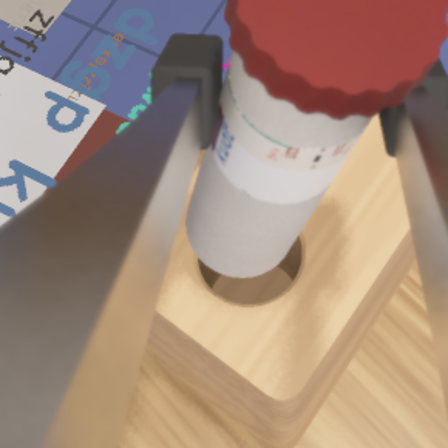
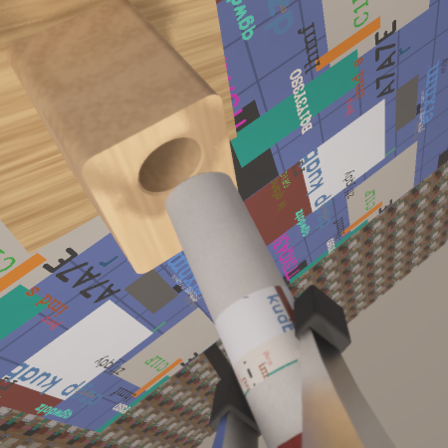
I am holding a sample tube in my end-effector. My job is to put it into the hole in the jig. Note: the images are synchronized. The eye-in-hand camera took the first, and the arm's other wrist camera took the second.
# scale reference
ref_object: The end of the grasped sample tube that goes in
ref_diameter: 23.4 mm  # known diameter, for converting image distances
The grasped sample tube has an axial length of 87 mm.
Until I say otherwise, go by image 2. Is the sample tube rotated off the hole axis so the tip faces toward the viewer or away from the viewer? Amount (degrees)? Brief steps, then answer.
If it were straight, the sample tube would be seen about 56° from end-on
It's seen about 59° from end-on
Its rear end leans 59 - 56 = 3° away from the viewer, so its tip points toward the viewer
=> toward, 3 degrees
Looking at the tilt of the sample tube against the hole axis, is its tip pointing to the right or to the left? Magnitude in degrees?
right, 11 degrees
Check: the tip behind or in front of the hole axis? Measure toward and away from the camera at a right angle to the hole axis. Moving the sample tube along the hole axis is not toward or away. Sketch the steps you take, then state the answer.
Image 2: tip at (198, 192), hole at (172, 167)
Image 1: tip at (239, 224), hole at (249, 250)
Let g be the gap along the axis, d the offset away from image 2's camera, and s the offset to the right in image 2
s ≈ 1.6 mm
In image 2 it looks 11.7 mm out along the axis: 0.79 g + 0.61 d = 11.7
In image 1 it looks 5.6 mm out along the axis: 0.36 g + 0.82 d + 0.45 s = 5.6
Solving: g = 15.5 mm, d = -0.8 mm
=> in front
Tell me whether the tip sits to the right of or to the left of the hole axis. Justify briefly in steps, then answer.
Tip at (198, 192), hole at (172, 167)
Gap along the axis ≈ 15.3 mm
Pushed straight in, it lands at (175, 163)
Its miss has a component of 4.7 px to the right
Scale that way ≈ 2.96 px/mm
Offset = 4.7 / 2.96 = 1.6 mm
=> right
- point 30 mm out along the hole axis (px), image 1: (245, 196)
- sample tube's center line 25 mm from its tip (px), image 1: (260, 179)
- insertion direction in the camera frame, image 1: [-0.01, 0.56, 0.83]
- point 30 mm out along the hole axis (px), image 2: (219, 227)
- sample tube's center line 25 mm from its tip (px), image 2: (228, 256)
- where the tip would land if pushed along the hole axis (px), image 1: (242, 250)
